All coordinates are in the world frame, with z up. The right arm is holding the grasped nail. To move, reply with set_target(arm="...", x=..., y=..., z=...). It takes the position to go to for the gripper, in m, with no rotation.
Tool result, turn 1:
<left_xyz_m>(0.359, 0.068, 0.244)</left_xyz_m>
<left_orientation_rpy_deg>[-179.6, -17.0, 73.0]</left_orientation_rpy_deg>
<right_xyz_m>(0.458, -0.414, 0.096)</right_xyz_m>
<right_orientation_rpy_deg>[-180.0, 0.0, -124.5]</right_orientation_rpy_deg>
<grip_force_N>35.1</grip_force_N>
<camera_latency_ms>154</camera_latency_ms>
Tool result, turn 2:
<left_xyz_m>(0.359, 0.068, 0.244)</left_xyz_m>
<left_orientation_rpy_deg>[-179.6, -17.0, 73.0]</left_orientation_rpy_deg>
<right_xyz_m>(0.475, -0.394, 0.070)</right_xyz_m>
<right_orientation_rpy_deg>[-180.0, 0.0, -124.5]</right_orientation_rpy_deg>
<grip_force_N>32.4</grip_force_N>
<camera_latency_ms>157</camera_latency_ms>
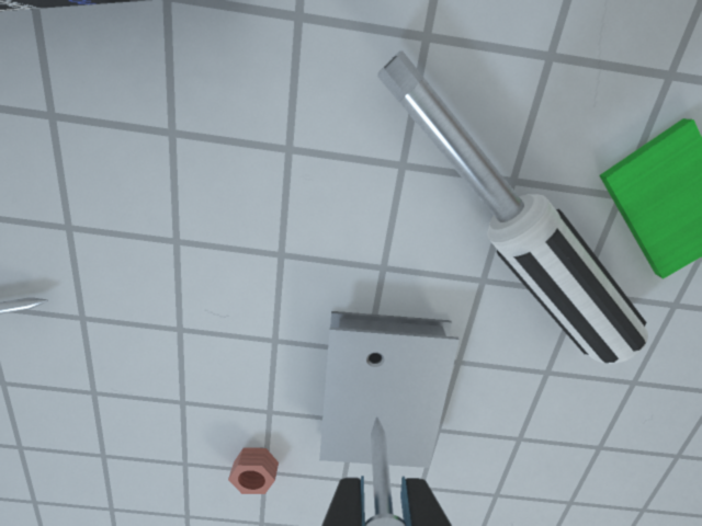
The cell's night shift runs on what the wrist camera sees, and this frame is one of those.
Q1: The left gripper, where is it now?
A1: (0.359, 0.068, 0.244)
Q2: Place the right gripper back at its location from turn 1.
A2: set_target(arm="right", x=0.458, y=-0.414, z=0.096)
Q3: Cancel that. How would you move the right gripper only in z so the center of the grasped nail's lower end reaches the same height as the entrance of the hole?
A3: set_target(arm="right", x=0.475, y=-0.394, z=0.038)
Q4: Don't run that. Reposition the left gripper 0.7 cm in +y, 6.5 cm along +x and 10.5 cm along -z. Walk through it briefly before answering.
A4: Now at (0.359, 0.068, 0.244)
Move by (0.065, 0.007, -0.105)
x: 0.359 + 0.065 = 0.424
y: 0.068 + 0.007 = 0.075
z: 0.244 - 0.105 = 0.139
Answer: set_target(arm="left", x=0.424, y=0.075, z=0.139)
